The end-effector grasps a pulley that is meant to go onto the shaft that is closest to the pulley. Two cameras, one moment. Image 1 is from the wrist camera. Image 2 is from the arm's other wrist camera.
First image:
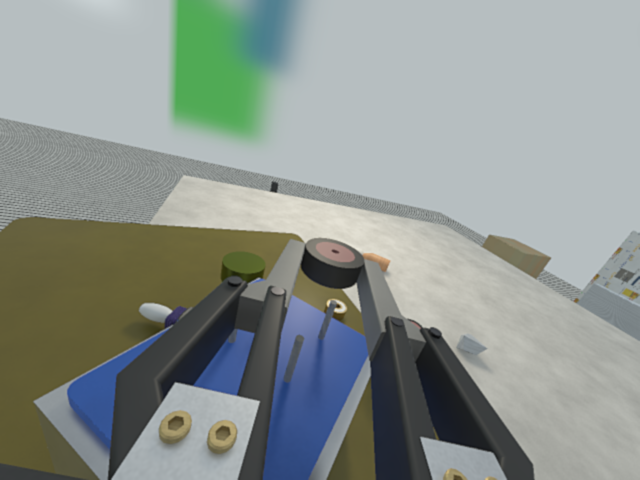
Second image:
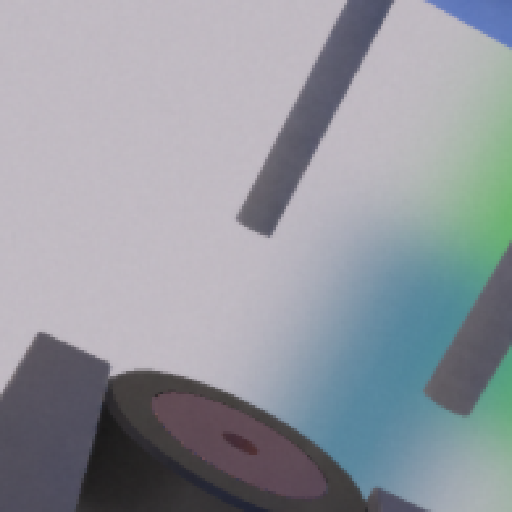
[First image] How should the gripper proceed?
Shift the pulley 8.7 mm to the right and 5.8 mm further from the camera. Then push it straight on.
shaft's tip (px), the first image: (333, 302)
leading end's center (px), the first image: (328, 272)
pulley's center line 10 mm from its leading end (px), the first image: (333, 257)
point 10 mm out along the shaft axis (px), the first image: (338, 289)
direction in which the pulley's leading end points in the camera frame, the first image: [-0.27, 0.87, 0.41]
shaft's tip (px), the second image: (253, 227)
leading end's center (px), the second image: (240, 443)
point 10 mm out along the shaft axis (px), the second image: (213, 305)
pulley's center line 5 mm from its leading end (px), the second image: (221, 479)
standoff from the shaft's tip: 22.2 mm
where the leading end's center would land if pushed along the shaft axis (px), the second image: (333, 273)
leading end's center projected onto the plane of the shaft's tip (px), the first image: (318, 302)
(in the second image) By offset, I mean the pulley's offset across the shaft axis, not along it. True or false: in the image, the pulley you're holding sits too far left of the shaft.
False
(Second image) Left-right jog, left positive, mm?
10.1 mm
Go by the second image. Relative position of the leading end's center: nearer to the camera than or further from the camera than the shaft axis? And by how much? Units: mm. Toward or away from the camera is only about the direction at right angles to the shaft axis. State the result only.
2.7 mm nearer
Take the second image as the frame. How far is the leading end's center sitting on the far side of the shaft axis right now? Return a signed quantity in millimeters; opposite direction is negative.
-2.7
